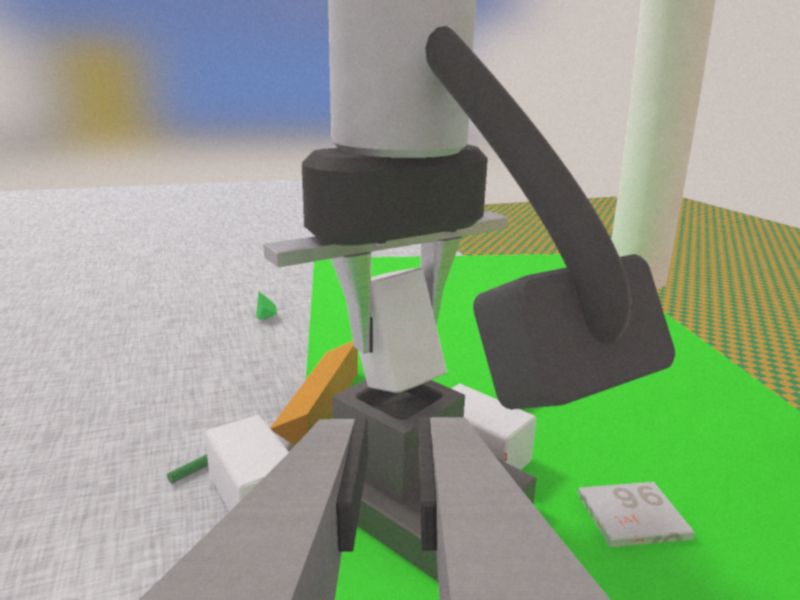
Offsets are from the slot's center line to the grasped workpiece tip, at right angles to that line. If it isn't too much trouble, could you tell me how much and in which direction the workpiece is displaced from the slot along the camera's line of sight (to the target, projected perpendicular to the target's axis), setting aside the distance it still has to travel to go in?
3.5 mm away from the camera
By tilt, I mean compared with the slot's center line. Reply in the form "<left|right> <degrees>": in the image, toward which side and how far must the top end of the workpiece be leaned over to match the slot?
right 15
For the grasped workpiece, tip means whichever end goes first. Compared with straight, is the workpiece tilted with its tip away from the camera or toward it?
It's tilted with its tip toward the camera.
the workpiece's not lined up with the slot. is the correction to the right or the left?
to the left
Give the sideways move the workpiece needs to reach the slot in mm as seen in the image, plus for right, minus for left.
-3.3 mm
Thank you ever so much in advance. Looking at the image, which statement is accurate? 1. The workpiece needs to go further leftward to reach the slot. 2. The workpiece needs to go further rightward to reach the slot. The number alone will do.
1
